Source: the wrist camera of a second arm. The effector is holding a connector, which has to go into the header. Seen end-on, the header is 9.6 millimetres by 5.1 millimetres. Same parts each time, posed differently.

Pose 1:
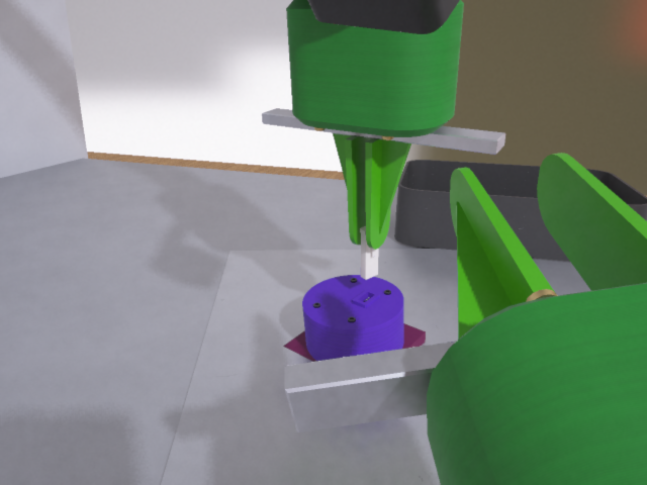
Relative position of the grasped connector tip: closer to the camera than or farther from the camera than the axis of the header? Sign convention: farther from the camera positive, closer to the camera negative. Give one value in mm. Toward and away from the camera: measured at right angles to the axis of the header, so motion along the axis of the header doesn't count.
2.6

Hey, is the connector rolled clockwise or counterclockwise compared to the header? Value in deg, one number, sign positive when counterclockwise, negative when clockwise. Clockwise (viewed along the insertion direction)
-12.9

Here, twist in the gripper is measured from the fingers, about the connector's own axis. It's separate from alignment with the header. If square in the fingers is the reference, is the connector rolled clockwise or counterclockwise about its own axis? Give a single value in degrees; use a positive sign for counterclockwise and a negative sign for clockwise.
-21.7

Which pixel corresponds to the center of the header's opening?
[366, 297]

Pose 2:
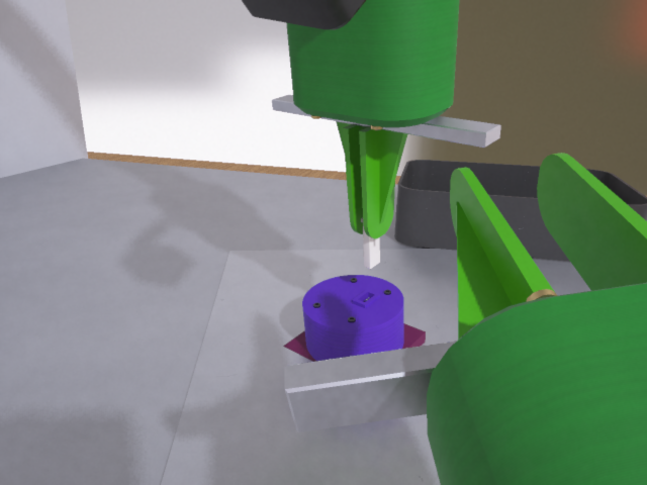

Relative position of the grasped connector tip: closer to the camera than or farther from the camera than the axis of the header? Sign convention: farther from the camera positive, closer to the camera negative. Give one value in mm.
4.8

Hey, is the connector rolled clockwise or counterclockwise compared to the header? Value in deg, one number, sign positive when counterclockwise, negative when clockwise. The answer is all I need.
-1.1

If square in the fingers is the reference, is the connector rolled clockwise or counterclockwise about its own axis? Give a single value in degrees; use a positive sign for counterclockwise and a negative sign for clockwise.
0.0

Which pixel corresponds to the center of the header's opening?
[366, 297]

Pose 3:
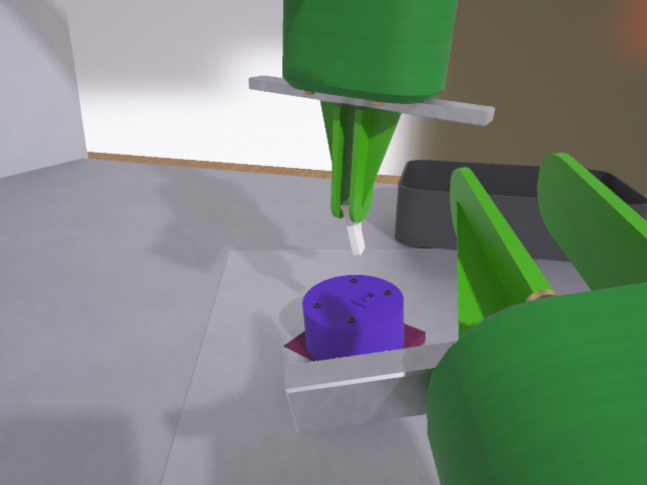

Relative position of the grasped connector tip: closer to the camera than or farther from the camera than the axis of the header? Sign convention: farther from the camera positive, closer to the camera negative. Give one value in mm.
4.0

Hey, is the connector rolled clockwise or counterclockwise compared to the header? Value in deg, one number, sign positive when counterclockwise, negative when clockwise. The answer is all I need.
20.1

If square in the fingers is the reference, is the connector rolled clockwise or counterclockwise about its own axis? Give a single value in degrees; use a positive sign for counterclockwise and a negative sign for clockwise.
9.7

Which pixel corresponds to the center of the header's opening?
[366, 297]

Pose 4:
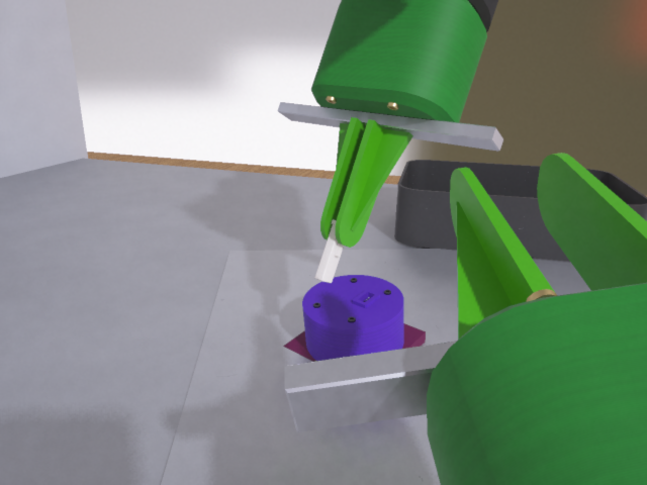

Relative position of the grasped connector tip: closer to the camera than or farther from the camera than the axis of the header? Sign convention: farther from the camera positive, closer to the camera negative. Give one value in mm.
-25.6

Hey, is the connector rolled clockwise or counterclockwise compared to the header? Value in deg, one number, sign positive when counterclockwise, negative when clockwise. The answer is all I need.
2.8

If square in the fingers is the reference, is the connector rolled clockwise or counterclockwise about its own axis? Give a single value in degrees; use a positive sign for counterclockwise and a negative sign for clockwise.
0.0

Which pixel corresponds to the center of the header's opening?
[366, 297]

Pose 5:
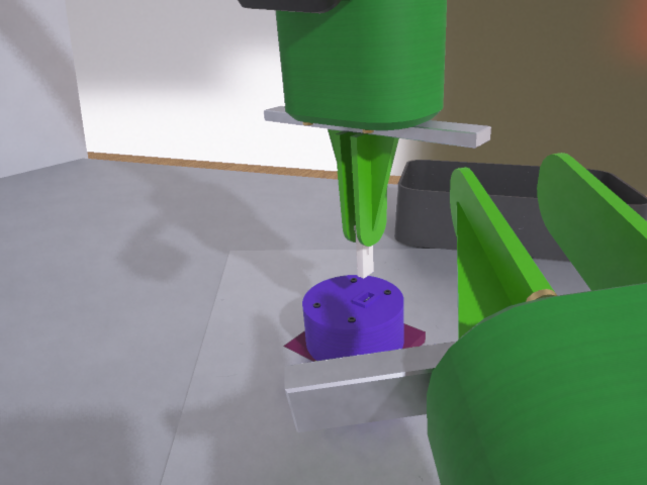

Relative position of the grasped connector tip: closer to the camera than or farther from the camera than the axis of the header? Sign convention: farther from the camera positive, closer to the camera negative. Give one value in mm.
0.0

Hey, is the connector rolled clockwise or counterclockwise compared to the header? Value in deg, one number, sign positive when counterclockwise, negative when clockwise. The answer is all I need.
0.0

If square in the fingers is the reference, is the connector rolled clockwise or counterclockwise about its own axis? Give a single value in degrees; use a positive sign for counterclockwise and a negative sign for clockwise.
0.0

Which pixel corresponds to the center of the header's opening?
[366, 297]

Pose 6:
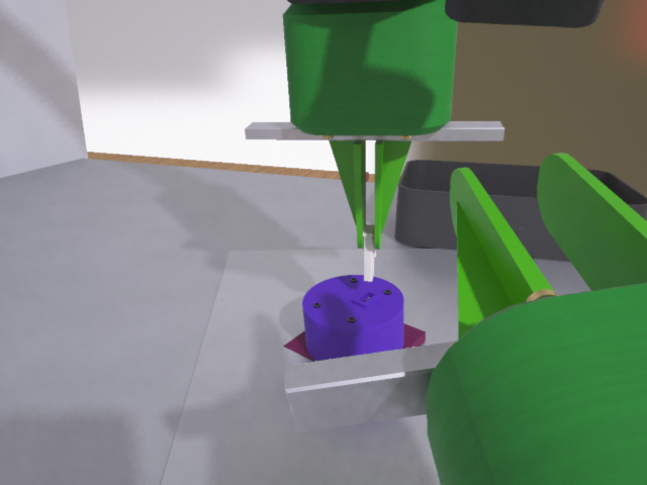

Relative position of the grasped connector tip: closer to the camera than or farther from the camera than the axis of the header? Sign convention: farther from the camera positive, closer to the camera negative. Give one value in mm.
3.8

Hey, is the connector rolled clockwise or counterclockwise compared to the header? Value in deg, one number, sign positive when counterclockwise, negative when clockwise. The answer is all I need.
28.2

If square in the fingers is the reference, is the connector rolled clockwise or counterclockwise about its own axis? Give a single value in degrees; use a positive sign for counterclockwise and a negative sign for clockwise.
-2.7

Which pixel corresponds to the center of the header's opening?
[366, 297]

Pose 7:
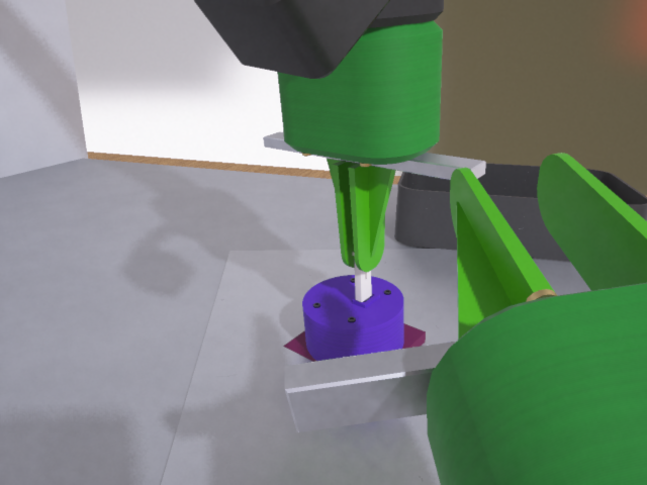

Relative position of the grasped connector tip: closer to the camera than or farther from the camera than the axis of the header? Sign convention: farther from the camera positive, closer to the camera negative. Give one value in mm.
-2.0

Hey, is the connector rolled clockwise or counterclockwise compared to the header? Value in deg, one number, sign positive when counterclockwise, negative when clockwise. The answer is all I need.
0.0

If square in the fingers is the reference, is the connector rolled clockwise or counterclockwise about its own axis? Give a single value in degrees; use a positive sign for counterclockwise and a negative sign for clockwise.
0.0

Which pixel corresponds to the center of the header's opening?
[366, 297]

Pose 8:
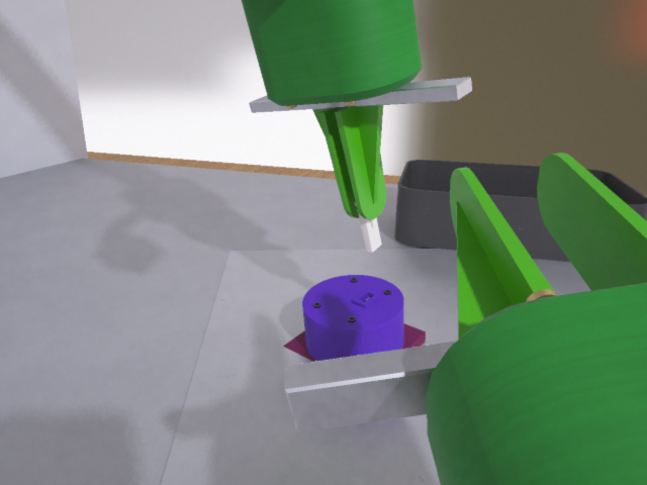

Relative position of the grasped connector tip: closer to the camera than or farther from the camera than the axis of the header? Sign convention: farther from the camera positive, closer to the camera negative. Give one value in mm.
6.6

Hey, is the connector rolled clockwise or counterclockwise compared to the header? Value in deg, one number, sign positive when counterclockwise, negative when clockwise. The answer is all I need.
1.4

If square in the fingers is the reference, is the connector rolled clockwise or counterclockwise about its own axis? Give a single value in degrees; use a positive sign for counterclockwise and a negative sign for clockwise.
0.0

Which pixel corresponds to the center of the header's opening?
[366, 297]
